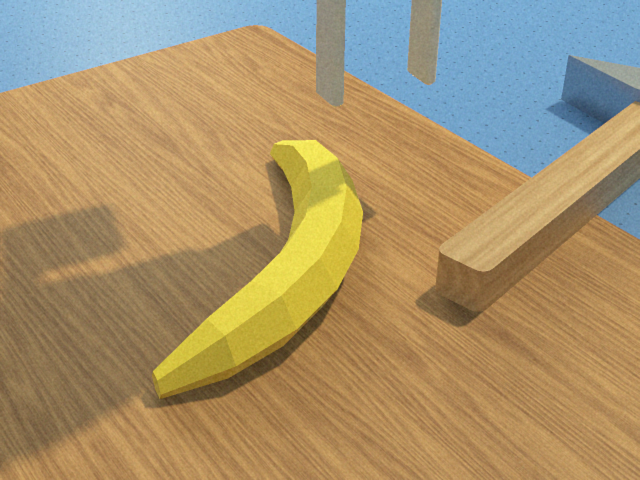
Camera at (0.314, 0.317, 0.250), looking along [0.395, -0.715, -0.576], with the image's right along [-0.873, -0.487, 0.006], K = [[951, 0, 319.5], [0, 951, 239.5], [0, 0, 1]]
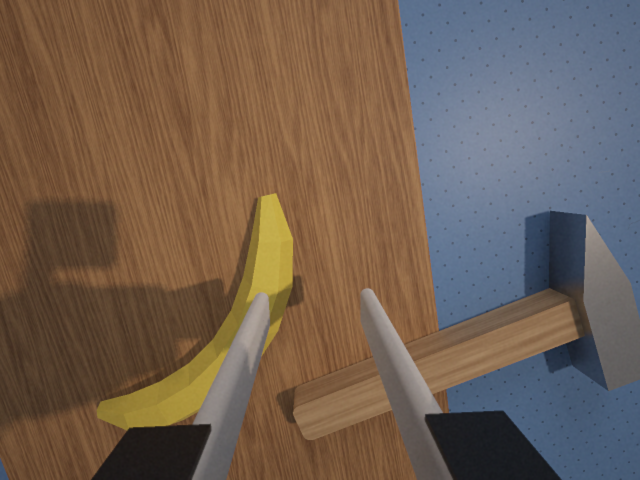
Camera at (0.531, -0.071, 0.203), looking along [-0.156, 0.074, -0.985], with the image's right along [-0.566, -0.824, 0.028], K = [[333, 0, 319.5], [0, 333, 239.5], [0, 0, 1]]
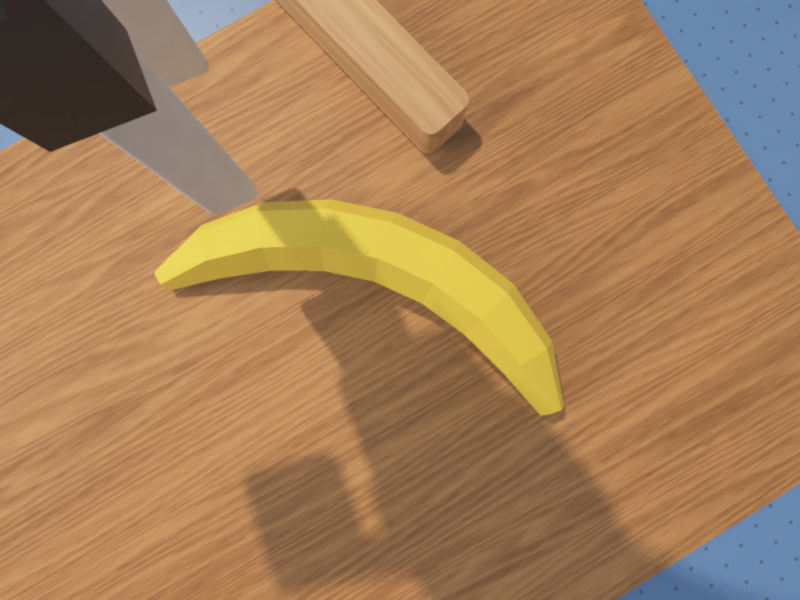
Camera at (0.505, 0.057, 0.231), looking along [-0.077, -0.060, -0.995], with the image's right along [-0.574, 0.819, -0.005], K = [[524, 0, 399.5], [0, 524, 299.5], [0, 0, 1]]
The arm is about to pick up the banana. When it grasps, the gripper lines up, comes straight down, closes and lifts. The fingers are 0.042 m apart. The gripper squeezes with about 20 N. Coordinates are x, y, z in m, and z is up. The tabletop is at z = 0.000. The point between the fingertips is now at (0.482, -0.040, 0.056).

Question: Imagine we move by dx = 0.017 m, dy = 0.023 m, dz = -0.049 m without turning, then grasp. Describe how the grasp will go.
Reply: It's held firmly, and lifts cleanly.

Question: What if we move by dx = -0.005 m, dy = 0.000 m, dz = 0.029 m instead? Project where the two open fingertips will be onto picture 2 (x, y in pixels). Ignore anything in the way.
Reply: (267, 349) and (377, 344)

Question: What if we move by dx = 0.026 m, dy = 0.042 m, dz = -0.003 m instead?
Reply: (166, 313) and (256, 310)

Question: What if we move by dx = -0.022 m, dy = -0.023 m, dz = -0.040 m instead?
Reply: (331, 291) and (402, 289)
